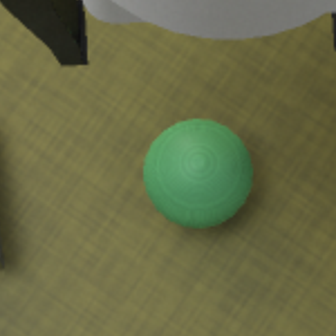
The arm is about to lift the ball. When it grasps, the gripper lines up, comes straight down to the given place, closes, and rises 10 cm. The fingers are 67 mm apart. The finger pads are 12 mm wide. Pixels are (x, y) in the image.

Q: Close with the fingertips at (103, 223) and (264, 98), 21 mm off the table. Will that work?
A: Yes
